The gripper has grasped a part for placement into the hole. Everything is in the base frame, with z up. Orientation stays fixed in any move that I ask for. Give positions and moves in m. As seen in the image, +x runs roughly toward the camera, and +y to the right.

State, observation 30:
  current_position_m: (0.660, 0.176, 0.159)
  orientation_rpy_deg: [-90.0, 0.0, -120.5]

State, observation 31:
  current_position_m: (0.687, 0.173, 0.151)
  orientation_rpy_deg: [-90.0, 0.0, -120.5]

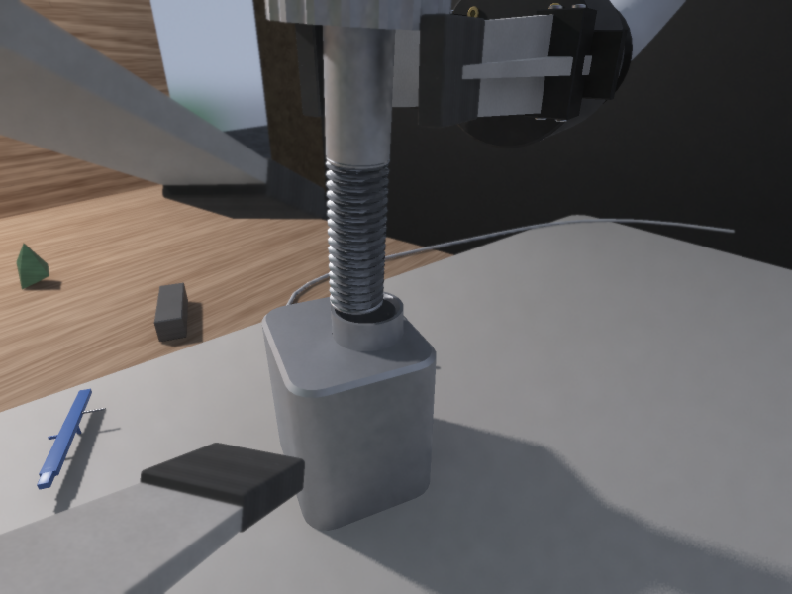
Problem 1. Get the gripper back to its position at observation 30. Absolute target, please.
(0.660, 0.176, 0.159)
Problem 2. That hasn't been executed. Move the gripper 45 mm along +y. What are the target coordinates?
(0.687, 0.218, 0.151)
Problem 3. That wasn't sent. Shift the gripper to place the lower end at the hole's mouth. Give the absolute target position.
(0.689, 0.177, 0.150)
